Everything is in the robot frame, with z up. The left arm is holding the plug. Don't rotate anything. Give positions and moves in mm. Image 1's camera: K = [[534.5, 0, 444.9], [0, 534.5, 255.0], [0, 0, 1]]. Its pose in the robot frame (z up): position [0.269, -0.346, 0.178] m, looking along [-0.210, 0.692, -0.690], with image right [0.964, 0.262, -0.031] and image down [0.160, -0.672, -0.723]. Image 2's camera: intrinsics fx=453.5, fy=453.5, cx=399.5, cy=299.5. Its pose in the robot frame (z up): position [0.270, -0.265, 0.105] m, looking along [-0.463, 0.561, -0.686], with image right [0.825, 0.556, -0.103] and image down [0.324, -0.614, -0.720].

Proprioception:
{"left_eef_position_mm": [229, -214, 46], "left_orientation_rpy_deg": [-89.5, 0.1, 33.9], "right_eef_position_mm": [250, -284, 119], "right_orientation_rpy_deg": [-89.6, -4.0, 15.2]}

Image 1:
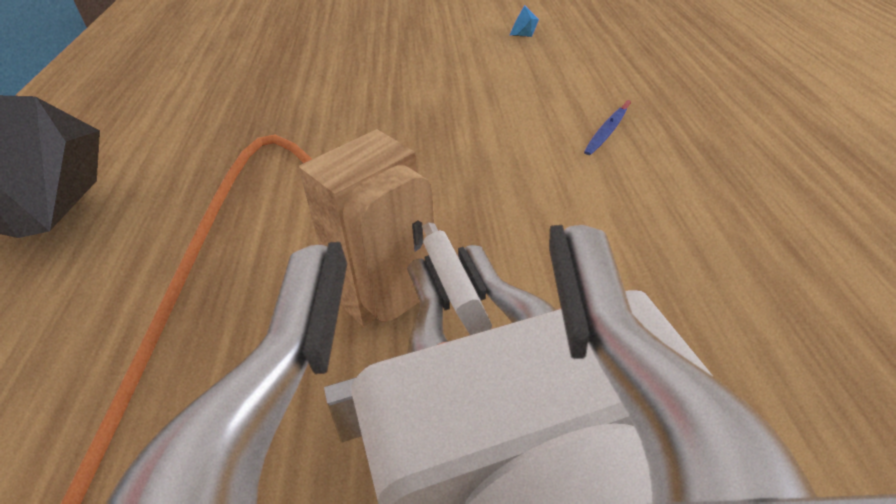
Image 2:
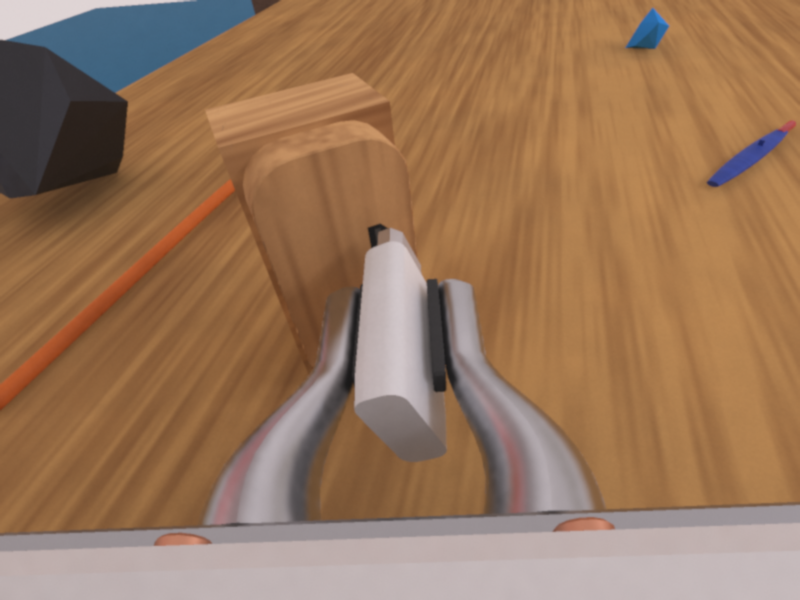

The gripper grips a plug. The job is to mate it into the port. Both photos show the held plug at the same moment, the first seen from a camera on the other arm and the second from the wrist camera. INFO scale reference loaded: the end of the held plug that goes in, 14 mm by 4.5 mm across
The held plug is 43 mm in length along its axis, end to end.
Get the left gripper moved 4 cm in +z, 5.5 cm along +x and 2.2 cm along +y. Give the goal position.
[284, -192, 86]
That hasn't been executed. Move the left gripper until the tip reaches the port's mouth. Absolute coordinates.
[222, -213, 43]
